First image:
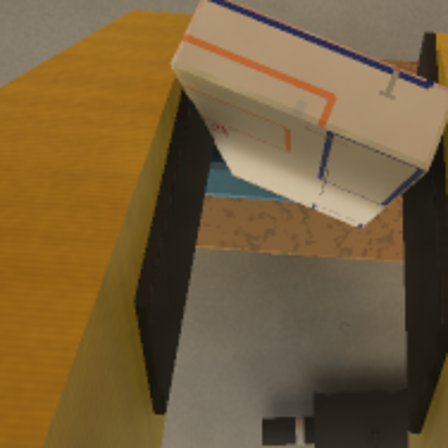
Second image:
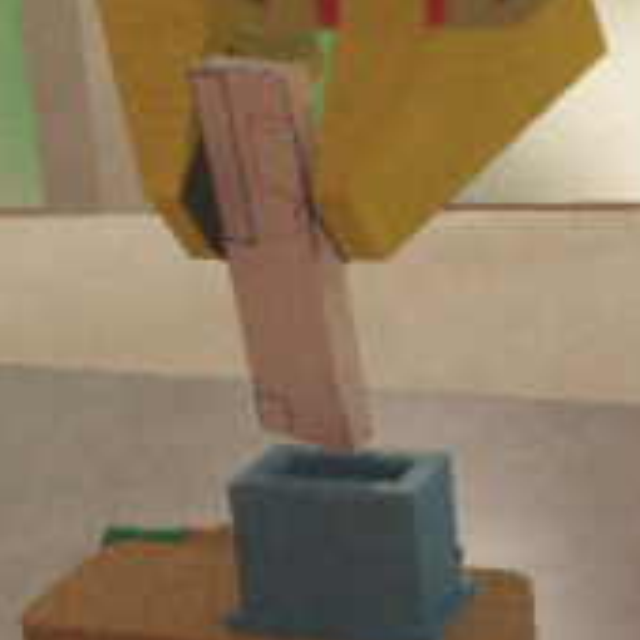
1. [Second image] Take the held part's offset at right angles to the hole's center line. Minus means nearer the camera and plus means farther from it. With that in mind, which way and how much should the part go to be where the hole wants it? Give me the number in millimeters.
-8 mm
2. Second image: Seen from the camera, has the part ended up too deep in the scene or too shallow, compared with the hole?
Too deep
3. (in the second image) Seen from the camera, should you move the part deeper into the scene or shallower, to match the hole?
Shallower
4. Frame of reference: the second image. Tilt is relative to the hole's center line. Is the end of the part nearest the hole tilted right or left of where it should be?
right
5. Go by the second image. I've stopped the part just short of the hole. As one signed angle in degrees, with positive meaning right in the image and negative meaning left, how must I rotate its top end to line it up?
5°
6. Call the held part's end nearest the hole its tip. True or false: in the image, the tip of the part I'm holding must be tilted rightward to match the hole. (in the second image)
False
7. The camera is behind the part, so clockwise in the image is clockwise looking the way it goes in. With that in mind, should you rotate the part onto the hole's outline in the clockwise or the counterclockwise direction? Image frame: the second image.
Rotate it in the counterclockwise direction.
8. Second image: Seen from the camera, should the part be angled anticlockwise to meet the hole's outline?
Yes
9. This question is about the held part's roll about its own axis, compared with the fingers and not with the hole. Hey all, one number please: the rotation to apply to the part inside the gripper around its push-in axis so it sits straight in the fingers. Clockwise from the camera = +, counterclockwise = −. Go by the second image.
-18°
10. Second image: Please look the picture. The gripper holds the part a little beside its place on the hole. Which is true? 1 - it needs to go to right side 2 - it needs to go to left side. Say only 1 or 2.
1
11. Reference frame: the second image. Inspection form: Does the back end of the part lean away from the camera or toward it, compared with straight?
The back end leans 10° toward the camera.
